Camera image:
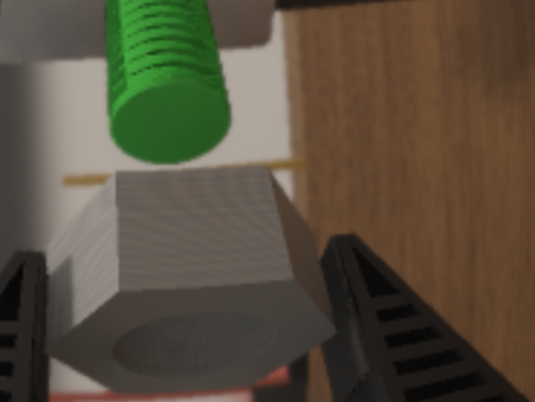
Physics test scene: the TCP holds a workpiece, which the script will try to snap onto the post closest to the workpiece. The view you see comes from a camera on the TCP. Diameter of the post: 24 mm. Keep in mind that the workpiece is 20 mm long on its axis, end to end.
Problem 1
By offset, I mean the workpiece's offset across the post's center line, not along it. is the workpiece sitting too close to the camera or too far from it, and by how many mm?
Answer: too far from the camera, 4.8 mm
